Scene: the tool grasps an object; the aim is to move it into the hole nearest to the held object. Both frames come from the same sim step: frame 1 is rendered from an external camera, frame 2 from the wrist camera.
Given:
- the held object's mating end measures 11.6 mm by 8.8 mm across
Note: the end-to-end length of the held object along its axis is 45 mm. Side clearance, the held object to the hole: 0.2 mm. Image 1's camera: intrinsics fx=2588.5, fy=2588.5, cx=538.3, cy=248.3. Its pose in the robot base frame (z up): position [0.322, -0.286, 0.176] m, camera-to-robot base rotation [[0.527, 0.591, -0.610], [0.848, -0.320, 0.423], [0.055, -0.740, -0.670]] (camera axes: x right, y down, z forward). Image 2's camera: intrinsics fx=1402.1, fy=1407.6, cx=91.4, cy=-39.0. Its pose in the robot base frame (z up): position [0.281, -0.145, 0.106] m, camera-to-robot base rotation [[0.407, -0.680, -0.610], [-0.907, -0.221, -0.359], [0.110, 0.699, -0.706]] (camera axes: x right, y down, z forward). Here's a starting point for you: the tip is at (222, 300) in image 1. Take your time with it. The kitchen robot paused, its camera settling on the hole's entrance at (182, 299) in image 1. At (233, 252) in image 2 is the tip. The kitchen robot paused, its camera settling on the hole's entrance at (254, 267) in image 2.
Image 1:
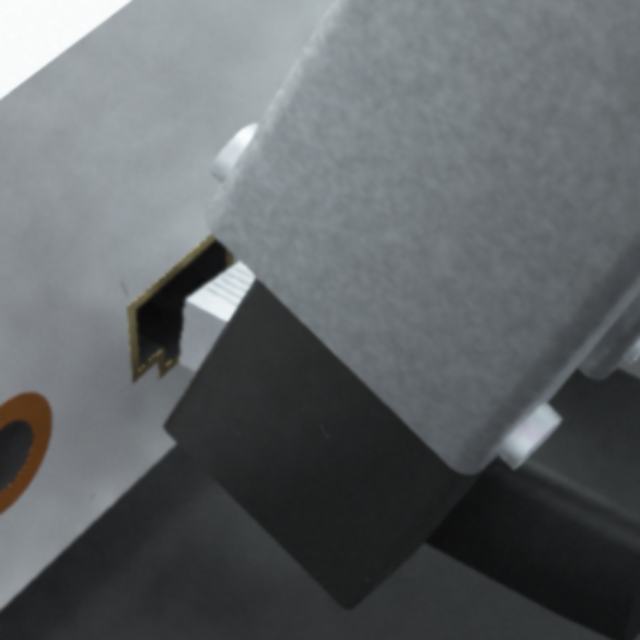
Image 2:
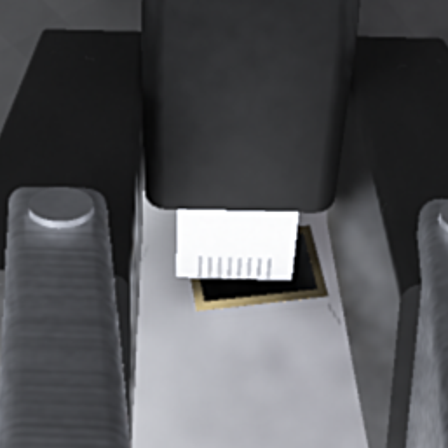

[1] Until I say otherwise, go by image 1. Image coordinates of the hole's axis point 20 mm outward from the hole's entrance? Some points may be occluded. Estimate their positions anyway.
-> (377, 398)
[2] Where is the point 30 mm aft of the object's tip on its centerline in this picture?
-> (523, 455)
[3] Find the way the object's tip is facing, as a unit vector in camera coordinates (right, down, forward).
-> [-0.85, -0.41, 0.34]
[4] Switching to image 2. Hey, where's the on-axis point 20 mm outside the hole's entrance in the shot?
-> (266, 150)
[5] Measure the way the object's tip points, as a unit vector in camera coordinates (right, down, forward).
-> [0.04, 0.73, 0.69]
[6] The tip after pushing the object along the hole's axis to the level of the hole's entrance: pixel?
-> (232, 265)
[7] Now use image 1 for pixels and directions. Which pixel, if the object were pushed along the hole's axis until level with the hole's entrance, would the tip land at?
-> (199, 288)
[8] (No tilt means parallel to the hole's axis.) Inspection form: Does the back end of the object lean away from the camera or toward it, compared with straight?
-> The back end leans 2° away from the camera.
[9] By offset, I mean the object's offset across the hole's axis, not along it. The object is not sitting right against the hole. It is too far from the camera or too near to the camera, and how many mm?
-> Too far from the camera, by 1.8 mm.
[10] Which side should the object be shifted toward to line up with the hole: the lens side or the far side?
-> the lens side
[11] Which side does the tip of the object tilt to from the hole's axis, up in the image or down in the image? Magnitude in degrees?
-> 0°
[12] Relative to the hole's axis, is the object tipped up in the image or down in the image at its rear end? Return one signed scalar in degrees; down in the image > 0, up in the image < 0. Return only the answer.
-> 0
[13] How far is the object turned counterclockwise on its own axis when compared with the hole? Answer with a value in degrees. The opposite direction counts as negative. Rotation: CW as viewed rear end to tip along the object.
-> -9
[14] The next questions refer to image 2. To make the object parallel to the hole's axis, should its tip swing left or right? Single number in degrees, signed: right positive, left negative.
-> -1
